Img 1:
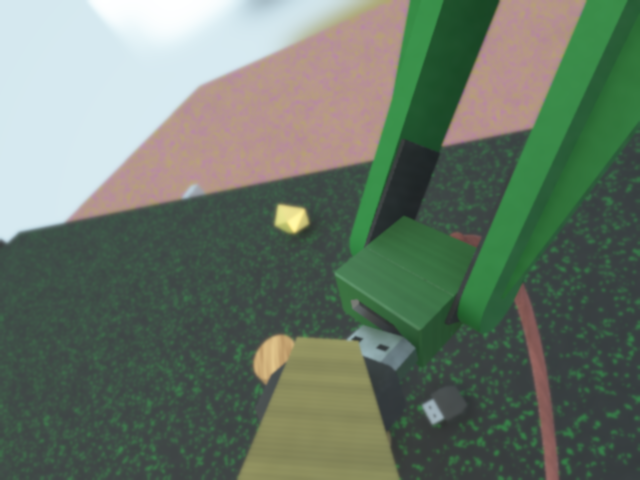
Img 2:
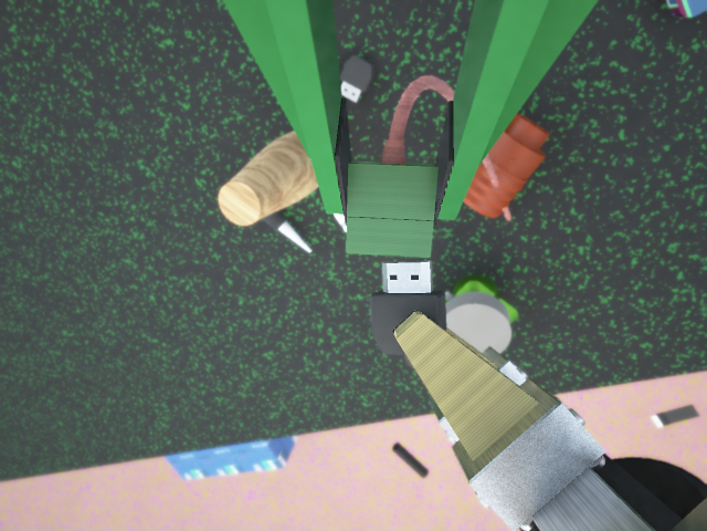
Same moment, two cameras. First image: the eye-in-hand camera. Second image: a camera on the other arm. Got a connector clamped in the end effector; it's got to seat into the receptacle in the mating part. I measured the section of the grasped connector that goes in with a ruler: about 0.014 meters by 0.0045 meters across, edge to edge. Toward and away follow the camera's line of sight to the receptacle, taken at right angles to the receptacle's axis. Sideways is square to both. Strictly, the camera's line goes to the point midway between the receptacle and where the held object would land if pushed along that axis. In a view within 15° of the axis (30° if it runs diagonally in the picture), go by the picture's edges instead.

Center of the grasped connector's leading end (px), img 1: (385, 339)
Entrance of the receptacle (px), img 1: (375, 319)
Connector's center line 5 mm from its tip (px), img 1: (370, 355)
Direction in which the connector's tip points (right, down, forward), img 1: [0.68, -0.43, 0.59]
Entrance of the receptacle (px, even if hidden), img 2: (388, 250)
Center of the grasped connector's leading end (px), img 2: (405, 261)
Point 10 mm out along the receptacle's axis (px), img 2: (386, 283)
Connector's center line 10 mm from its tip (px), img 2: (407, 296)
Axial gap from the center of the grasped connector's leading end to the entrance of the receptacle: 3 mm
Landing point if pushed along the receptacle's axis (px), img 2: (406, 251)
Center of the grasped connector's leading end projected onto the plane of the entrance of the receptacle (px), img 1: (394, 330)

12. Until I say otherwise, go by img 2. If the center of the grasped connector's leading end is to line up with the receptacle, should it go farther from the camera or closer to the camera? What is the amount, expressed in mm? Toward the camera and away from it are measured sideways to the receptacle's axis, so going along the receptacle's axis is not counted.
1 mm farther

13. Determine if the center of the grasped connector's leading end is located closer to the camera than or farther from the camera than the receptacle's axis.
Closer

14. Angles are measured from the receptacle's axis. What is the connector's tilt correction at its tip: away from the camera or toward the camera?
The tip needs 11° toward the camera.

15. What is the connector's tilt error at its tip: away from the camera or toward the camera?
The tip is off by 11° away from the camera.

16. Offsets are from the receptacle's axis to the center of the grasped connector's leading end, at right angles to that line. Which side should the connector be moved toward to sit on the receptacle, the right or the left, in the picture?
left

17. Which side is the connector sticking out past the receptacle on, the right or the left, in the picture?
right

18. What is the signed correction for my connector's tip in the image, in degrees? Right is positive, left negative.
6°

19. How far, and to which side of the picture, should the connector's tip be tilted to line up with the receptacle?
6° to the right

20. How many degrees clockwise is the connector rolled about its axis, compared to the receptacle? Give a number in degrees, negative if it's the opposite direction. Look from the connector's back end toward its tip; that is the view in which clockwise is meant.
-18

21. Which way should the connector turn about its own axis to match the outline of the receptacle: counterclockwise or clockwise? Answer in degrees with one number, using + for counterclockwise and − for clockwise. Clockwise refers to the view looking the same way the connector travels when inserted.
-18
